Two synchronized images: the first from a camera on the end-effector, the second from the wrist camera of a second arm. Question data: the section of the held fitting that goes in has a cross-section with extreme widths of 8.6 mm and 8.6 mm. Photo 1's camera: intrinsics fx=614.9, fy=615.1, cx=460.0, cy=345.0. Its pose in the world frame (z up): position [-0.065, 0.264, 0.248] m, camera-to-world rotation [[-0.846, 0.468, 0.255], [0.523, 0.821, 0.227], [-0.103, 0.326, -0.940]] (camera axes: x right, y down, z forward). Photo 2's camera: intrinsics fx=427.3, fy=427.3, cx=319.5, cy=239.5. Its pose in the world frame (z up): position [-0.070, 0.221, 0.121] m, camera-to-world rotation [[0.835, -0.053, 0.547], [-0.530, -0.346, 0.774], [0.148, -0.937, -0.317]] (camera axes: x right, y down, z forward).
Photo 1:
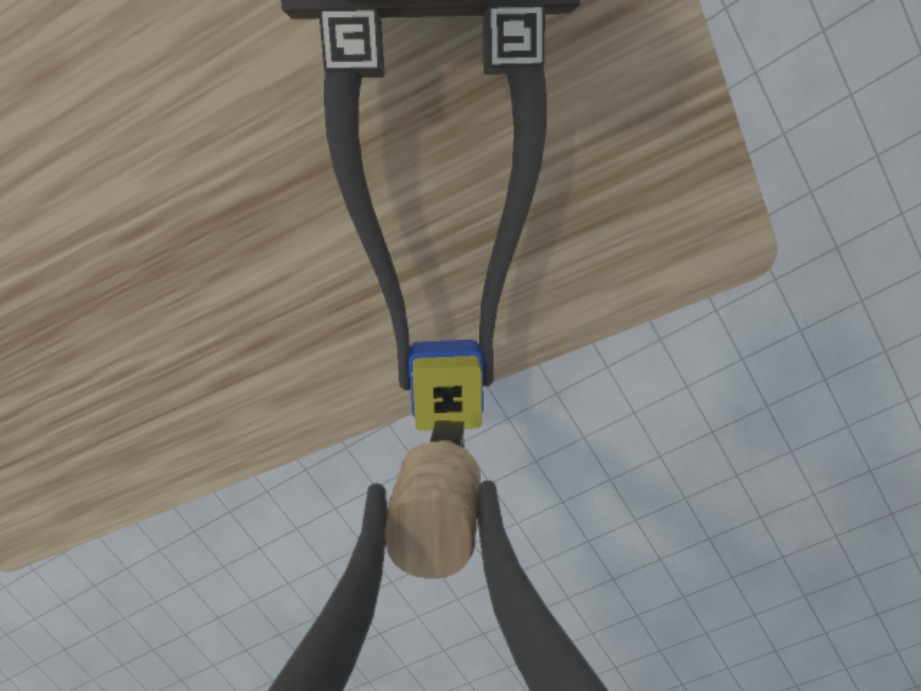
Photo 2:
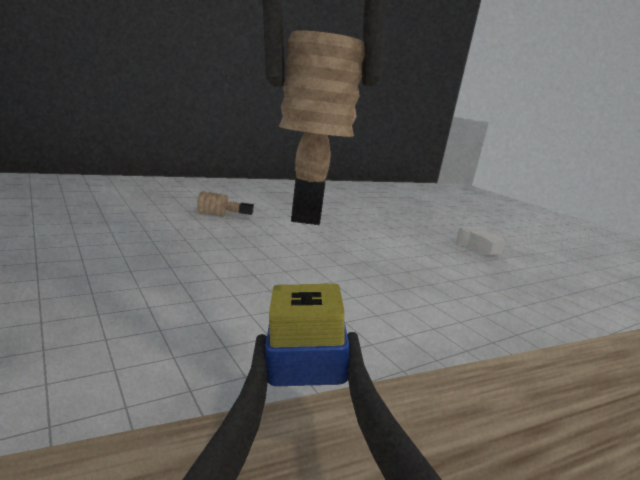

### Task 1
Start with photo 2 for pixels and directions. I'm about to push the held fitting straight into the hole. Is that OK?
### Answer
Not yet. Tilt the held fitting's rear end 8 degrees left, pivoting on its tip. Shift the held fitting 1.5 mm away from the camera. Then guide it straight in.

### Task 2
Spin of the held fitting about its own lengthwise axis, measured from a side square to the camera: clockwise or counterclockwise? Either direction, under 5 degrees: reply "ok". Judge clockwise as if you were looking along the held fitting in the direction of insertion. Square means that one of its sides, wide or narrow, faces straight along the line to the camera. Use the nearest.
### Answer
ok
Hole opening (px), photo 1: [447, 399]
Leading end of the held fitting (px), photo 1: [450, 433]
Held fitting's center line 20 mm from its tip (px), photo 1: [442, 468]
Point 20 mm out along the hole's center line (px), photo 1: [449, 427]
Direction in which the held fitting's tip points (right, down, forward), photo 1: [0.08, -0.34, 0.94]
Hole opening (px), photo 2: [306, 298]
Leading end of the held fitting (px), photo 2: [305, 219]
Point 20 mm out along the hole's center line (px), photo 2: [305, 239]
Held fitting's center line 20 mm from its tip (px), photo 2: [313, 152]
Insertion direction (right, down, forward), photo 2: [0.01, 0.95, 0.31]
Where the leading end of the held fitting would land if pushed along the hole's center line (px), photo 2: [307, 300]
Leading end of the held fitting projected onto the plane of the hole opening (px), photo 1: [447, 395]

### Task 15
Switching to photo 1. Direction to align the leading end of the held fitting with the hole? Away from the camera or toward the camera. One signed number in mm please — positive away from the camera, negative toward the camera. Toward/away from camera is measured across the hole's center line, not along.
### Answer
1.5

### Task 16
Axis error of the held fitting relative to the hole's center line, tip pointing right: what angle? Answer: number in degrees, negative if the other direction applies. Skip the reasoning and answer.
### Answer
8

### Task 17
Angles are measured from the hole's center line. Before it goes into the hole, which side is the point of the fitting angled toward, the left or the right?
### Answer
It's angled toward the right.
